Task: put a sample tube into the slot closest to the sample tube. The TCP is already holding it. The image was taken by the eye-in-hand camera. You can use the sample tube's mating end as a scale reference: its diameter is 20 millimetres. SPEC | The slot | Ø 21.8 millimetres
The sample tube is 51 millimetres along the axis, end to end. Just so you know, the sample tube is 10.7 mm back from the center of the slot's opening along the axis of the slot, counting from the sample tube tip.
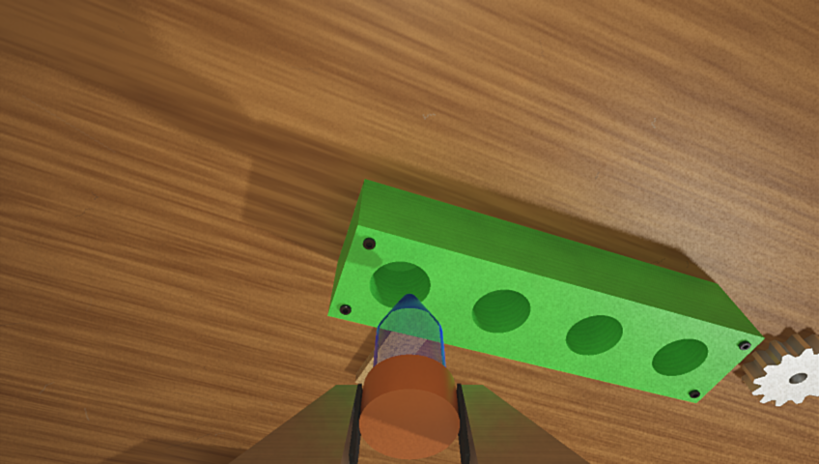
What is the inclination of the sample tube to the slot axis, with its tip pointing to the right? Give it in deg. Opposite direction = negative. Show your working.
Tip at [409, 299]
50 mm back along its center line: [409, 423]
If it were straight, that would be at [412, 436]
The difference has a component of 2.6 px to the left
At about 4.13 px/mm, that's 2.6 / 4.13 = 0.6 mm
Its tail end leans asin(0.6 / 50) = 1° that way, so its tip points to the right
Answer: +1

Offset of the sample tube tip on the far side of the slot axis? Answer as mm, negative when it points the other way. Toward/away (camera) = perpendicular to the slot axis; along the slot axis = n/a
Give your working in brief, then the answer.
Tip at [409, 299], slot at [400, 286]
Gap along the axis ≈ 10.7 mm
Pushed straight in, it lands at [409, 279]
Its miss has a component of 6.6 px nearer to the camera
Scale that way ≈ 2.2 px/mm
Offset = 6.6 / 2.2 = 3.0 mm
Answer: -3.0

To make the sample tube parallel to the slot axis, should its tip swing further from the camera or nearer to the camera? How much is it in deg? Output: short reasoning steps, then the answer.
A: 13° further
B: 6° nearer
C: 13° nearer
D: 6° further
Tip at [409, 299]
50 mm back along its center line: [409, 423]
If it were straight, that would be at [412, 436]
The difference has a component of 12.6 px nearer to the camera
At about 2.51 px/mm, that's 12.6 / 2.51 = 5.0 mm
Its tail end leans asin(5.0 / 50) = 6° that way, so its tip points further from the camera
Answer: B
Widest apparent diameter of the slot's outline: 61 px
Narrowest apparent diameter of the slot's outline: 47 px
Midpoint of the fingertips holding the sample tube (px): [409, 396]
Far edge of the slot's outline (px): [400, 308]
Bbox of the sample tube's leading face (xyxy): [402, 293, 416, 305]
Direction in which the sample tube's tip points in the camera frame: [0.00, -0.46, 0.89]
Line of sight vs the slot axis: 40°
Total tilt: 6°
